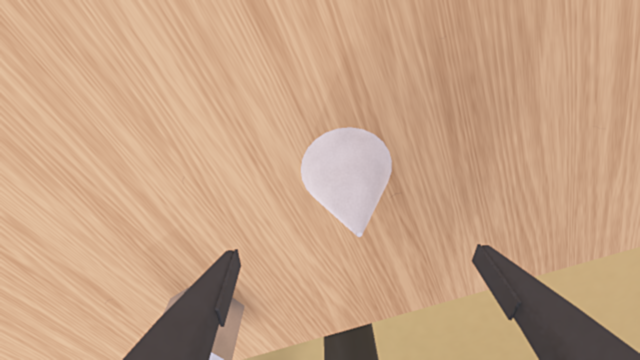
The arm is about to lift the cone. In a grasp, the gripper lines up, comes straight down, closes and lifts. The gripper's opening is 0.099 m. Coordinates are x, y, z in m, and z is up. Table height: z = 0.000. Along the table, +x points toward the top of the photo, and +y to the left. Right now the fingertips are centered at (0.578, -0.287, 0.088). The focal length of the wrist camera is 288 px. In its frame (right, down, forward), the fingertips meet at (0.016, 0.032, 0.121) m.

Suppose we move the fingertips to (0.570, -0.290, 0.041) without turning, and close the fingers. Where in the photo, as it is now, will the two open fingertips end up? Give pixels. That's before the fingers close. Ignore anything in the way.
(264, 207) and (436, 204)

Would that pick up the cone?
Yes
